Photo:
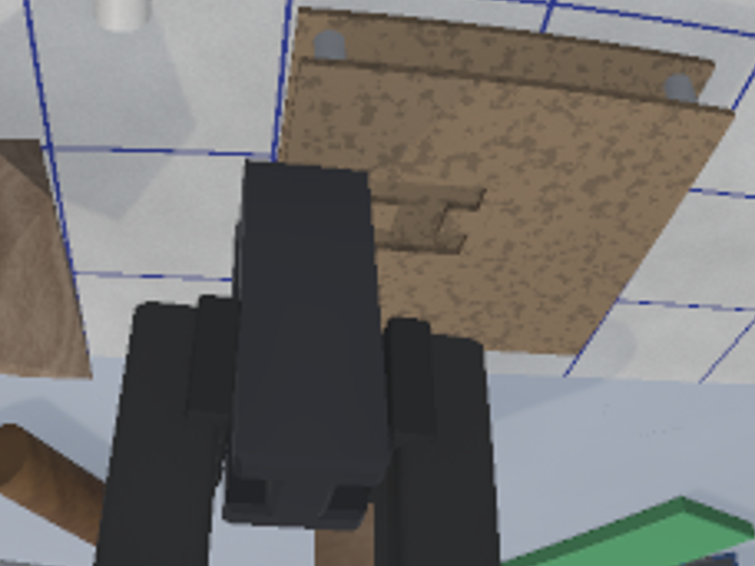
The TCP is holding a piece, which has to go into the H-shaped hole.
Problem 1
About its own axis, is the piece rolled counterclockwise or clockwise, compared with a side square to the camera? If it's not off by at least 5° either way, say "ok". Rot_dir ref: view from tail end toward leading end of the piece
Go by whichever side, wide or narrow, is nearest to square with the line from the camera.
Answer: Clockwise
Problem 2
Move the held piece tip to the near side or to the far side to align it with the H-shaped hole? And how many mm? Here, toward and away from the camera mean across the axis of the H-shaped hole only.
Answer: 17.0 mm to the far side
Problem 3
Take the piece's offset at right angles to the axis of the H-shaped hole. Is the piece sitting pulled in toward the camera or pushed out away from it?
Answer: Pulled in toward the camera, 17.0 mm.
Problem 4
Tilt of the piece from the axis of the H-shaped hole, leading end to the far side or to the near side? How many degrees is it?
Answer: 6° to the far side
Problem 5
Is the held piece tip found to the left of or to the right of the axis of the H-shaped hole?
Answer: Left
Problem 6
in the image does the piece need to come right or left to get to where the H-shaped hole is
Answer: right
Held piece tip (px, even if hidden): (298, 203)
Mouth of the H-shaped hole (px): (419, 219)
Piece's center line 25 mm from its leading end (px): (300, 327)
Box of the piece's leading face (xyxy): [241, 160, 358, 242]
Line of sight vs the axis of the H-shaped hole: 53°
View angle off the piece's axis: 46°
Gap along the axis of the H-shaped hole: 8.4 mm
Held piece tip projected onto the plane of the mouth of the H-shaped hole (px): (297, 164)
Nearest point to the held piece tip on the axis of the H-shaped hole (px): (422, 257)
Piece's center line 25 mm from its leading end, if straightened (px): (299, 336)
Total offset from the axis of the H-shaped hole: 26.5 mm
